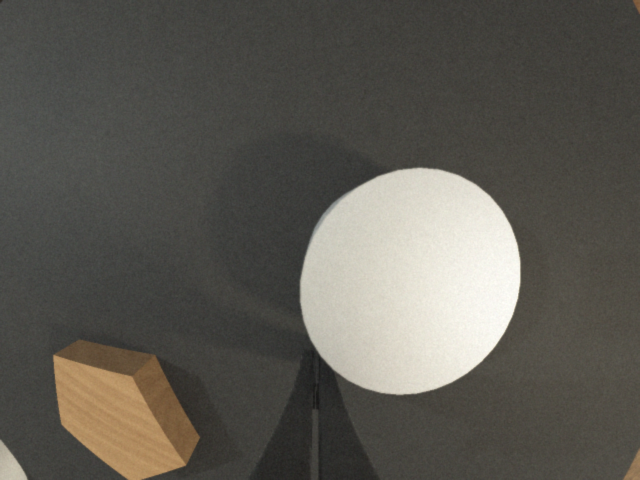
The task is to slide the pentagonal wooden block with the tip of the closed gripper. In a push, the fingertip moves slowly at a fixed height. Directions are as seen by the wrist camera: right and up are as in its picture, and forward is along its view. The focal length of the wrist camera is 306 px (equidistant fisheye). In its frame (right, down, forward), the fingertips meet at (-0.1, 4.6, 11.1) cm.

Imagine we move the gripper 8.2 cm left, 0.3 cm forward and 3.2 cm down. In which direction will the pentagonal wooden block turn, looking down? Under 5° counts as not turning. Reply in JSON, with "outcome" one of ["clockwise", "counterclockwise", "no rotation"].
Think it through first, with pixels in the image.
The push goes from (316, 360) to (144, 404).
In the image, it goes mostly left.
The center of mass is at (118, 414). Projected to the push's height, it's at (122, 409).
The push's line passes through the center of mass.
Pushing left, through the center of mass, slides it with almost no turn.
Answer: {"outcome": "no rotation"}
